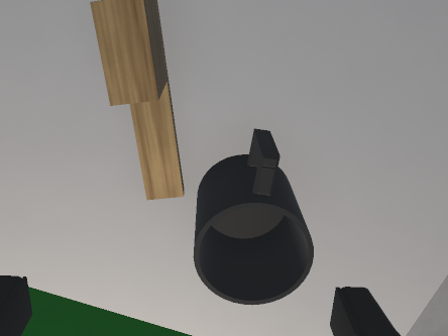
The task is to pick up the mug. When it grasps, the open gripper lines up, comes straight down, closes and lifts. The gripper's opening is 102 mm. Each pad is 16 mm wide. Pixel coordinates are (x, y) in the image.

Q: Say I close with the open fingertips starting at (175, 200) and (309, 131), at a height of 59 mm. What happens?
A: It's held firmly, and lifts cleanly.
